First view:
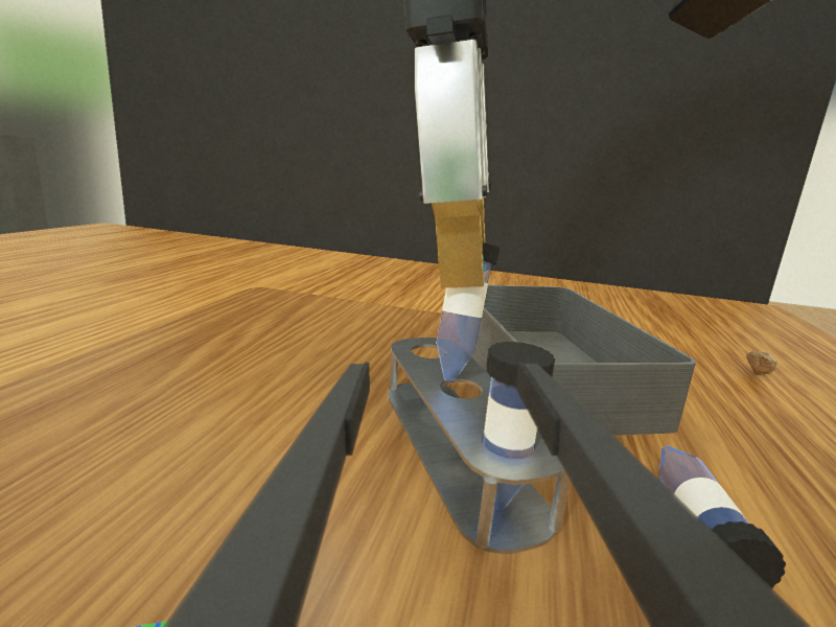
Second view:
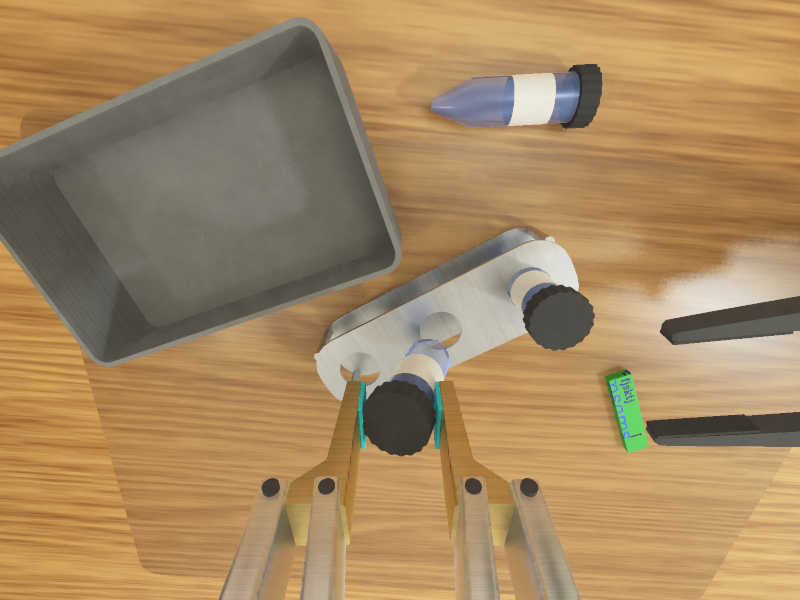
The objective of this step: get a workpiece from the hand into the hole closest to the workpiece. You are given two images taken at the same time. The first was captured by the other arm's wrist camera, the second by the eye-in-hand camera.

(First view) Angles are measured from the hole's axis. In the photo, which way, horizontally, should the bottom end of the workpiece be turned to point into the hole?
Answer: Right

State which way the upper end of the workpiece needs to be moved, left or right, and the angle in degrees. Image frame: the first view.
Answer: Left, 5 degrees

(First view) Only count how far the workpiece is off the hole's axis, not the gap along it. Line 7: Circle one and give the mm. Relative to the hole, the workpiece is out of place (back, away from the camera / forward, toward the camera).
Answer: Back, away from the camera, 2.6 mm

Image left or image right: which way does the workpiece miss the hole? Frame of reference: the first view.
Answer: Image left

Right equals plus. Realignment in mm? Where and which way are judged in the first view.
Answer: 6.4 mm

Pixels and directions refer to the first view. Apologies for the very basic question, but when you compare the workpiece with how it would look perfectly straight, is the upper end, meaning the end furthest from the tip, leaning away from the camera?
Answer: Yes
